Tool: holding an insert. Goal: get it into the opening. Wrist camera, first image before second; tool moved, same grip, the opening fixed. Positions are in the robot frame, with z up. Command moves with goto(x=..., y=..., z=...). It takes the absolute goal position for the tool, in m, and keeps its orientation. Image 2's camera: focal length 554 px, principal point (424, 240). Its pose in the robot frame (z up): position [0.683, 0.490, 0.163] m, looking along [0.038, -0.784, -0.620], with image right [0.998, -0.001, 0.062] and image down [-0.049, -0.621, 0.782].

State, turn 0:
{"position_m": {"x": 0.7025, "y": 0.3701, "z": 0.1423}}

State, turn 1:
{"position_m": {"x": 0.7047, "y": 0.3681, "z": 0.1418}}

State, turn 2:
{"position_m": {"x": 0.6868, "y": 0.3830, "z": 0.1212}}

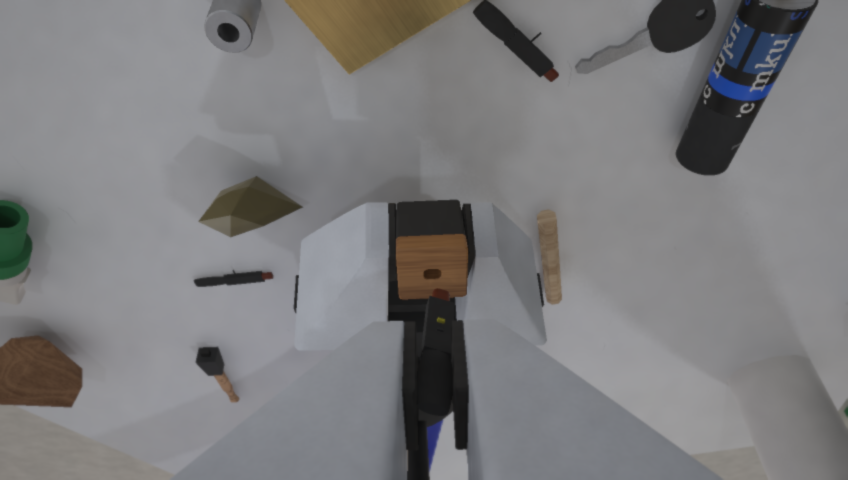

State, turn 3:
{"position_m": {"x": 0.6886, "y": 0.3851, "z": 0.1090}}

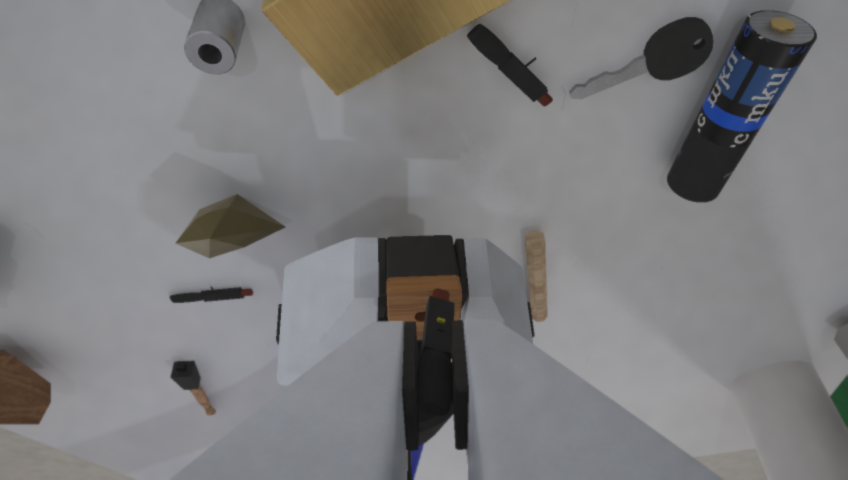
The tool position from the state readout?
{"x": 0.6886, "y": 0.3851, "z": 0.1090}

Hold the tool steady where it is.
goto(x=0.6886, y=0.3851, z=0.1090)
